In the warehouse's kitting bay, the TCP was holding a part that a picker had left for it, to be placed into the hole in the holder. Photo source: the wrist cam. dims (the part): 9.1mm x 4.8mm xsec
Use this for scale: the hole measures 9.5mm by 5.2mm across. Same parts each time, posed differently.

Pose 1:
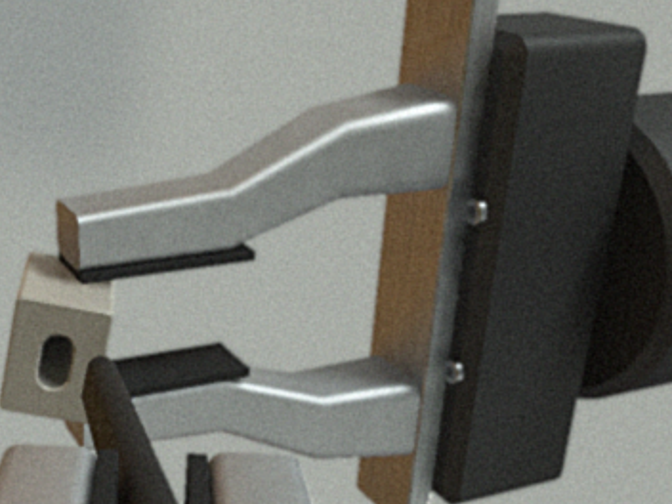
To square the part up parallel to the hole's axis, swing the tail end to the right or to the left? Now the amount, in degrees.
4 deg left

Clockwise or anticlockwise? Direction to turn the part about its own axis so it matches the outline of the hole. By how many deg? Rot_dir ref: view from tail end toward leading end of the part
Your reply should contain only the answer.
1 deg anticlockwise
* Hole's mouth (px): (55, 362)
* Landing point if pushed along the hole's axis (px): (99, 370)

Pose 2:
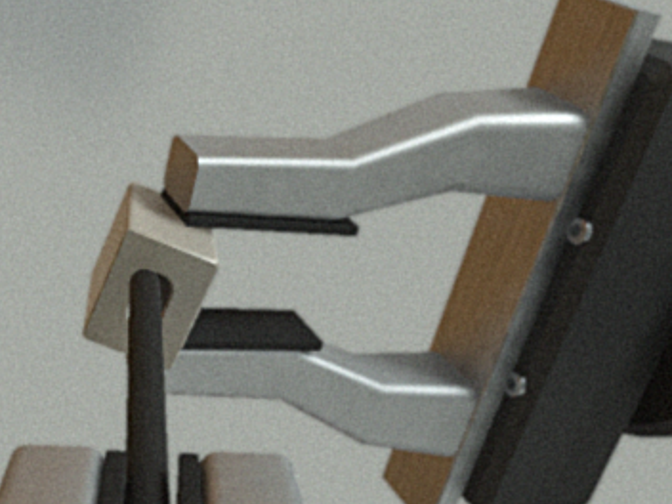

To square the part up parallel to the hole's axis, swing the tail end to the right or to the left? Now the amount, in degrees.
1 deg left

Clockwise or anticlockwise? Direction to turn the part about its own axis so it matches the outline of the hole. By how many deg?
26 deg clockwise
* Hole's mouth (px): (149, 301)
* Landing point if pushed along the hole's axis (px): (145, 290)
